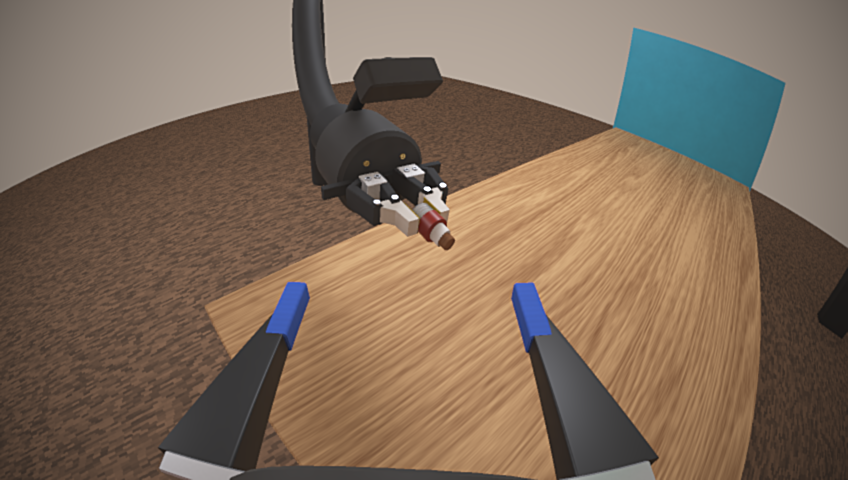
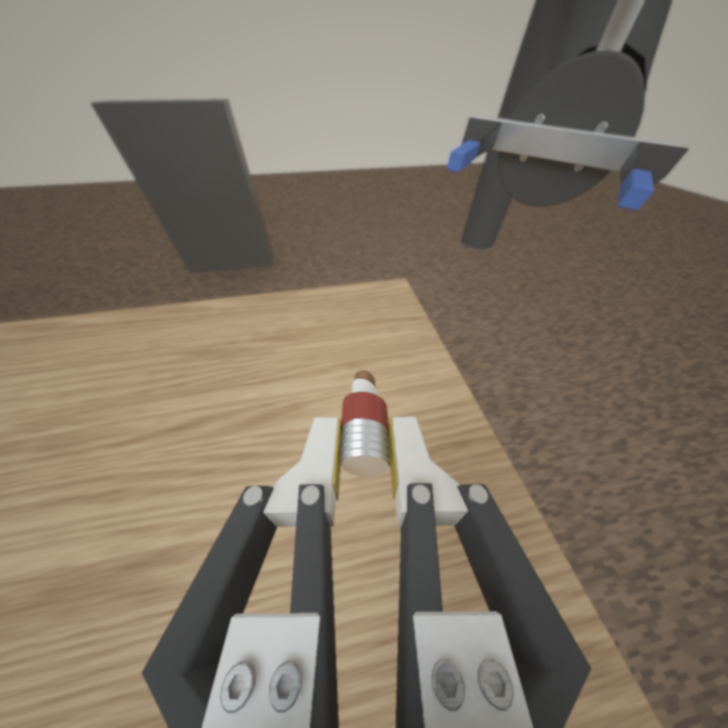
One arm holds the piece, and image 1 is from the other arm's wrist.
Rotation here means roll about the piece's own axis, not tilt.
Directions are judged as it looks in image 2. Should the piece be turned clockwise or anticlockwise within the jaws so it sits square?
clockwise
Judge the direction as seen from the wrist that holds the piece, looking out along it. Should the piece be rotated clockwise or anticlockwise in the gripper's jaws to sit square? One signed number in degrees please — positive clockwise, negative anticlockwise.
30
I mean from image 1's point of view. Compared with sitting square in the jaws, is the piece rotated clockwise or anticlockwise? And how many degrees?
30 deg clockwise
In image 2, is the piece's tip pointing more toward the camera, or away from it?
away
